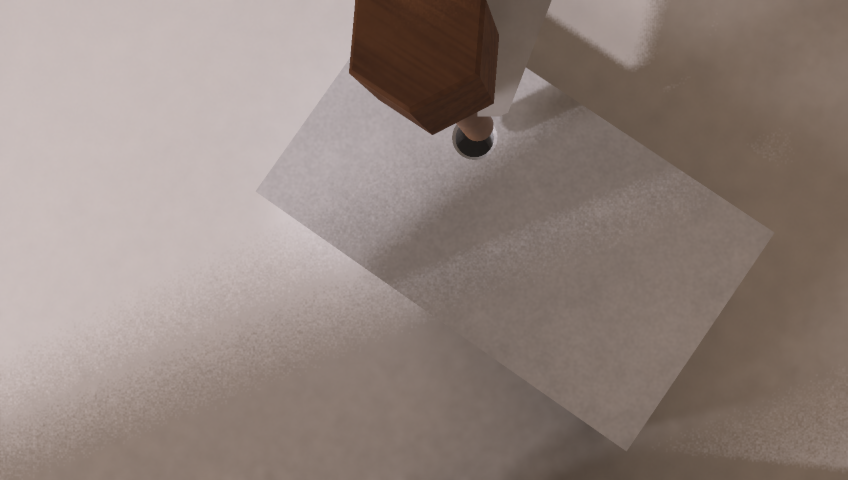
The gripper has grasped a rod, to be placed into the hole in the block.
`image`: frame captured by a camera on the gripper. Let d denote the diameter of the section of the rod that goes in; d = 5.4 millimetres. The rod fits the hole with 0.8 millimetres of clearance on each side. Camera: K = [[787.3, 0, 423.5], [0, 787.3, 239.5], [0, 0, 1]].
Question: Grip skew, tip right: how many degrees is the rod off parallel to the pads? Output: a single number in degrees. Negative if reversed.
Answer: 10
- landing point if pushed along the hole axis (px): x=477, y=134
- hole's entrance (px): x=474, y=137
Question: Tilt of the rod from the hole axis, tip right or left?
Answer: right
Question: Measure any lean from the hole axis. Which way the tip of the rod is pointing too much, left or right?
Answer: It points too much to the right.
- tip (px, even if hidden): x=478, y=126
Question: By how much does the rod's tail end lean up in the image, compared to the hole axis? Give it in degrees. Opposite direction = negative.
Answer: -1
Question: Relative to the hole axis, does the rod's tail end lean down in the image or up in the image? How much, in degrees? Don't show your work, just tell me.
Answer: down, 1°
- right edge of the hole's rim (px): x=494, y=137
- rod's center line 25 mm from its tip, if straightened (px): x=483, y=88
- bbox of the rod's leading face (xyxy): [466, 114, 490, 138]
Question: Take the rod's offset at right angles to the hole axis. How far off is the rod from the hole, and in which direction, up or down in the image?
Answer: 0.6 mm up
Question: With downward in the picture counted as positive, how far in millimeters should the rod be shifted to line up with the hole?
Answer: +0.6 mm
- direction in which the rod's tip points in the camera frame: [0.21, 0.06, 0.98]
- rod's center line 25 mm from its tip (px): x=454, y=91
